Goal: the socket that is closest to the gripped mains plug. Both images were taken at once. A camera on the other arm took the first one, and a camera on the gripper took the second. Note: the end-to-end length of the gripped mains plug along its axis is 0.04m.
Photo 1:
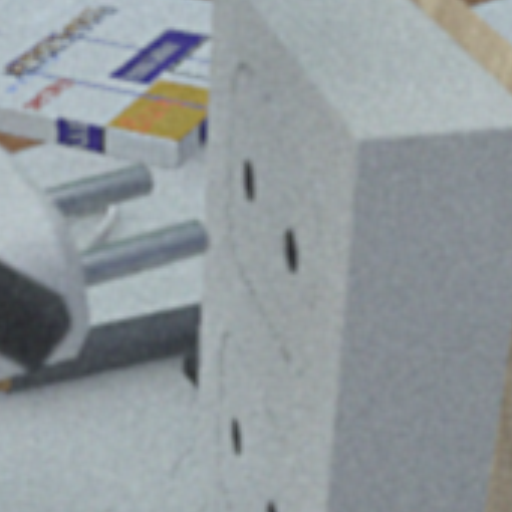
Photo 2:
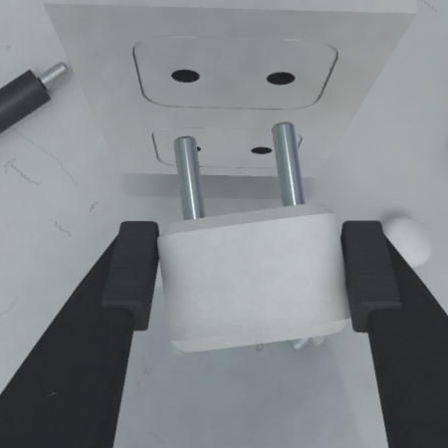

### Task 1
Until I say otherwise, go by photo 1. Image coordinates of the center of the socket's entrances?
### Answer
(269, 214)

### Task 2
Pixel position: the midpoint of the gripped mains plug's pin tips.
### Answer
(174, 205)

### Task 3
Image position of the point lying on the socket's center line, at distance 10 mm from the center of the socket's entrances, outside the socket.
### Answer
(193, 221)

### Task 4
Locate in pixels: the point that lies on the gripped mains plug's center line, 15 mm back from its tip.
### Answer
(61, 237)

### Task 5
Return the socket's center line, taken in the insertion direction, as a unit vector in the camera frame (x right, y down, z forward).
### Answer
[0.97, -0.09, 0.21]

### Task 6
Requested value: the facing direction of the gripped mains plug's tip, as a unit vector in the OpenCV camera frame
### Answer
[0.92, -0.25, 0.29]

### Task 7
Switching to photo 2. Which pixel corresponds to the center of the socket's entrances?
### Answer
(233, 77)

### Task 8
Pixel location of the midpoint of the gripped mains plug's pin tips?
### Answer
(233, 131)

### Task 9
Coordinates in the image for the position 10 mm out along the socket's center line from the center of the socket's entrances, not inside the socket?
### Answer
(232, 124)

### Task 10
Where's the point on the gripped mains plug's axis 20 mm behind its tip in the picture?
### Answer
(247, 234)

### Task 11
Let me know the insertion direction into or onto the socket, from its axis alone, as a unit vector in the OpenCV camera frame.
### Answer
[0.02, -0.98, 0.18]

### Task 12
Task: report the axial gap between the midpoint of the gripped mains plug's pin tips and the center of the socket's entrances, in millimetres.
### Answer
12.4 mm

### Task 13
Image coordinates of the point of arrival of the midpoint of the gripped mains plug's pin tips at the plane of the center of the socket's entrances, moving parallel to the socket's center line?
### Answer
(234, 71)

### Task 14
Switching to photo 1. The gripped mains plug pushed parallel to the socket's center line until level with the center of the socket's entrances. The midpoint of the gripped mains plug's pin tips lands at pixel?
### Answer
(270, 196)

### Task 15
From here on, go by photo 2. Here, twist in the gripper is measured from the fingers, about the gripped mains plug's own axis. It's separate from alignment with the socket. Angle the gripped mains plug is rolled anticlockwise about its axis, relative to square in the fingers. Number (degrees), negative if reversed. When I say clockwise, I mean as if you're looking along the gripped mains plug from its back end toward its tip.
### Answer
0

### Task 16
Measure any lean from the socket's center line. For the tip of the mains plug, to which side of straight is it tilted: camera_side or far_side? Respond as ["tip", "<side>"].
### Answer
["tip", "camera_side"]

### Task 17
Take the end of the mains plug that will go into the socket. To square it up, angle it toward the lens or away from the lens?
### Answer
Away from the lens

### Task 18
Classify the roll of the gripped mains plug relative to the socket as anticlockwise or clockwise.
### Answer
anticlockwise

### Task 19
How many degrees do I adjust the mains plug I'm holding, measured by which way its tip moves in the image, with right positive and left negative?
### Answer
8°

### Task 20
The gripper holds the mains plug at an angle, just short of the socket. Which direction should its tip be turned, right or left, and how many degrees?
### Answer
Right, 8 degrees

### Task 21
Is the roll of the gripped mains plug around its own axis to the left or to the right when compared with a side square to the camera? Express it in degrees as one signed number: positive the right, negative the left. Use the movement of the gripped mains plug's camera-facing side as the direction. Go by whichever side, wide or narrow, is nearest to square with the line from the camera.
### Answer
1

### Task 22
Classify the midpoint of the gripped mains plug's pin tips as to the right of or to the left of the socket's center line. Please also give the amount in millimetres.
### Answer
right, 0.1 mm

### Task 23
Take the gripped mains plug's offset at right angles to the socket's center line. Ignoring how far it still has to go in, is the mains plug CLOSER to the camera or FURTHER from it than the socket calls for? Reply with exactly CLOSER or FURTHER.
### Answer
CLOSER

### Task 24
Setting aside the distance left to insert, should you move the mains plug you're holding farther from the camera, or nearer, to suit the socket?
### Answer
Farther

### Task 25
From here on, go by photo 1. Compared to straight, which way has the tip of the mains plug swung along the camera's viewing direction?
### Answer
Away from the camera
